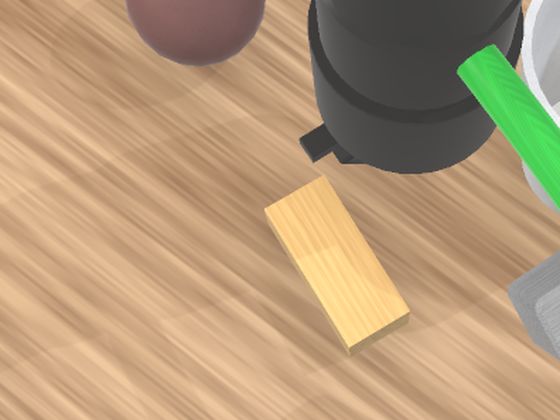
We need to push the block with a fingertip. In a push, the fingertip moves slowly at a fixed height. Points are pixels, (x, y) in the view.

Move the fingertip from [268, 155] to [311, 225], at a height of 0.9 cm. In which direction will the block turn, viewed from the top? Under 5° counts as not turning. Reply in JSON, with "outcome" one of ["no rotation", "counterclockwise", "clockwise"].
{"outcome": "no rotation"}
